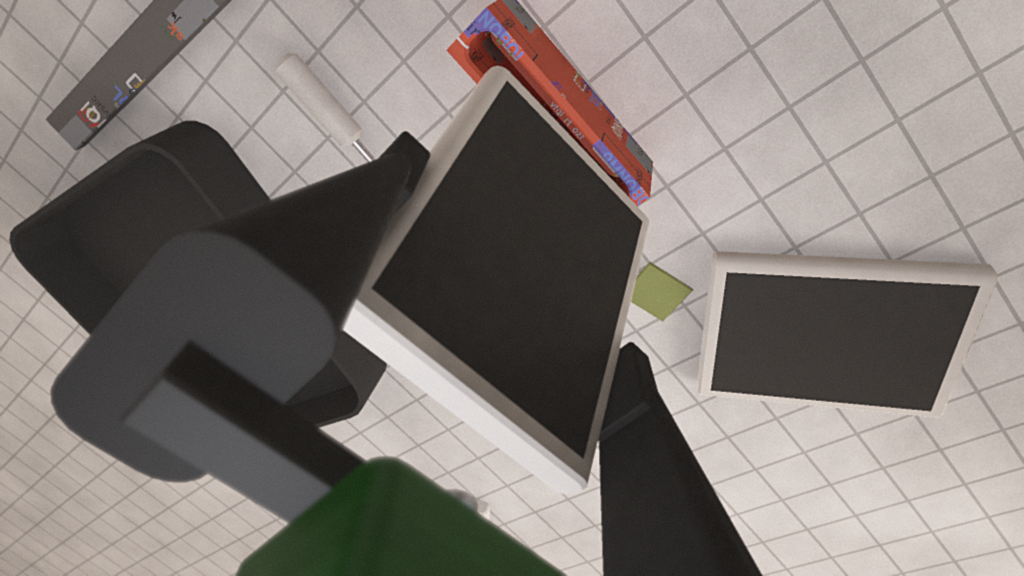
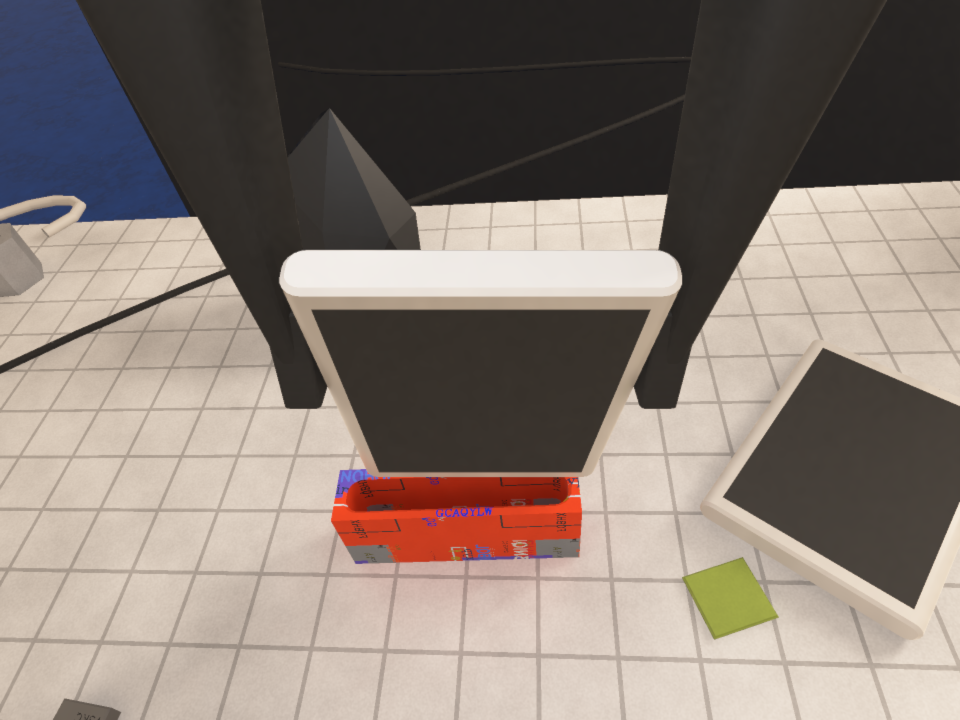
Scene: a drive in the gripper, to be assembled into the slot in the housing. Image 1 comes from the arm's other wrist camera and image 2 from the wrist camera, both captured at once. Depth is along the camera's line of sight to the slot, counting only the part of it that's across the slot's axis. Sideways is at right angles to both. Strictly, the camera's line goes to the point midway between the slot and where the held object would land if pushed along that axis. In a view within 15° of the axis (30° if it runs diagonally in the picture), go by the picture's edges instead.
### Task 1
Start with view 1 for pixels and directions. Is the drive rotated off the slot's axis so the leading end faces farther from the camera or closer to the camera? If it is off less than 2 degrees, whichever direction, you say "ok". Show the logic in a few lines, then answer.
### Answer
If it were straight, the drive would be seen about 22° from end-on
It's seen about 35° from end-on
Its tail end leans 35 - 22 = 13° farther from the camera, so its leading end points closer to the camera
Answer: closer
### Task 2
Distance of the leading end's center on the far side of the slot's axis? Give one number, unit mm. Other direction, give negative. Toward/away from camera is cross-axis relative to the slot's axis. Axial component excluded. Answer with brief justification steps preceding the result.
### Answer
View 1: leading end at (570,154), slot at (550,125)
View 2: leading end at (480,462), slot at (455,490)
Let g be the gap along the axis, d the offset away from view 1's camera, and s the offset to the right in view 1
s ≈ 9.1 mm
In view 1 it looks 4.5 mm out along the axis: 0.35 g + 0.94 d - 0.06 s = 4.5
In view 2 it looks 6.2 mm out along the axis: 0.51 g - 0.85 d + 0.15 s = 6.2
Solving: g = 11.4 mm, d = 1.1 mm
Answer: 1.1
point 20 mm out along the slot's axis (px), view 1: (539,147)
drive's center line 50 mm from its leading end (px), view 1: (524,262)
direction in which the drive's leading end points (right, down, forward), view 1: [0.29, -0.68, 0.67]
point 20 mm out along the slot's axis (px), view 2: (447,455)
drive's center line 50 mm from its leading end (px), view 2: (480,386)
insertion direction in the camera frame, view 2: [0.09, 0.66, 0.74]
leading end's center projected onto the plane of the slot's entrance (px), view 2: (483,481)
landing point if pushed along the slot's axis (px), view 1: (575,141)
